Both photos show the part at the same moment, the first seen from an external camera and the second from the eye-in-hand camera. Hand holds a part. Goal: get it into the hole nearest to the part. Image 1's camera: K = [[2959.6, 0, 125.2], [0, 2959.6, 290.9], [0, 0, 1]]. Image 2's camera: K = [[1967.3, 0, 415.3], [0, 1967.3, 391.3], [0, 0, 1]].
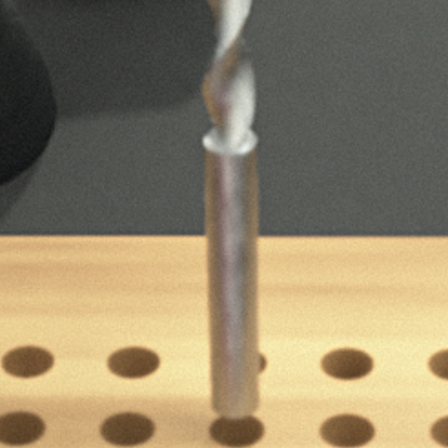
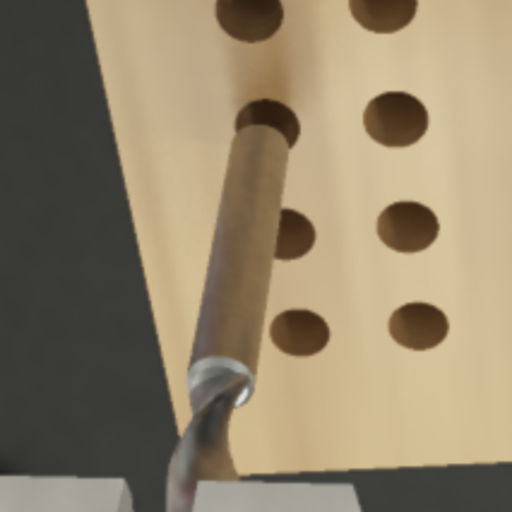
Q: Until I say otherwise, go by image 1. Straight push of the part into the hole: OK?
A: Yes. It's lined up and straight, so slide it straight in.
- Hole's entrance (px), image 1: (237, 430)
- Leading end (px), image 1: (235, 406)
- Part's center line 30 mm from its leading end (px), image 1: (228, 53)
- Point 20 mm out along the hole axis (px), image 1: (232, 204)
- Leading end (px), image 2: (260, 147)
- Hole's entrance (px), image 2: (267, 127)
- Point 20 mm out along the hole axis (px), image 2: (235, 321)
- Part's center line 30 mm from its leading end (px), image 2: (205, 470)
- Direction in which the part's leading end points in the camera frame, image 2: [0.03, -0.63, 0.78]
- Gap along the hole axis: 2.4 mm
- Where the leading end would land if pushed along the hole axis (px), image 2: (263, 126)
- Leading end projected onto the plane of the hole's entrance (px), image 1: (235, 432)
